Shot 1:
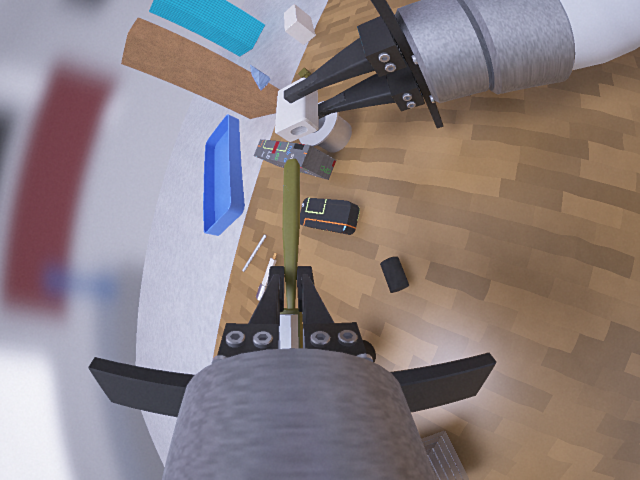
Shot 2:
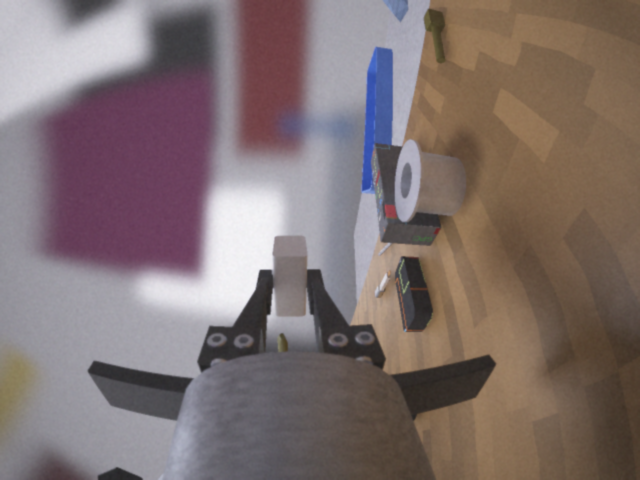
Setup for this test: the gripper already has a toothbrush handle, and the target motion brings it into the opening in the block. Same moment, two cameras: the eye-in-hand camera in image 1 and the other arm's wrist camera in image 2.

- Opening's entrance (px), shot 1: (298, 130)
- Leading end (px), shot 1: (292, 160)
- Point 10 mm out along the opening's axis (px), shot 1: (298, 143)
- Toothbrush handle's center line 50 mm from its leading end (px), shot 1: (290, 242)
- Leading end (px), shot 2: (282, 336)
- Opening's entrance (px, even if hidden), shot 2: (290, 306)
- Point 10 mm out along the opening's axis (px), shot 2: (290, 319)
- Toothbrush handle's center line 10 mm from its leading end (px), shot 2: (282, 346)
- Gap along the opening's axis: 24.6 mm
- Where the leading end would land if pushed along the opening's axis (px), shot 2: (280, 305)
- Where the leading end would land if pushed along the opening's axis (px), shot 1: (293, 127)

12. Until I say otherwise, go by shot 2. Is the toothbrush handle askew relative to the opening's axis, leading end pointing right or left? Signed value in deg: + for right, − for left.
0.0

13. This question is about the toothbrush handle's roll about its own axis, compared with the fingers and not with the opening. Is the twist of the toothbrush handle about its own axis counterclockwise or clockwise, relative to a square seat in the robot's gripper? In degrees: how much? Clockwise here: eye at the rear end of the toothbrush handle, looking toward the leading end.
Counterclockwise, 24.0°

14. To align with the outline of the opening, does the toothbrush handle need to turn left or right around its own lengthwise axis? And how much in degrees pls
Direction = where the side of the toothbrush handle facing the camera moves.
Left, 16.3°

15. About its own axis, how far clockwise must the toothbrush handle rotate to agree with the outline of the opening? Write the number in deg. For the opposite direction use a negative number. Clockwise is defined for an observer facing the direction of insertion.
-16.3

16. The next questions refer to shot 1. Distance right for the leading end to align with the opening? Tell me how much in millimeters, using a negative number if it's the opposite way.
3.8
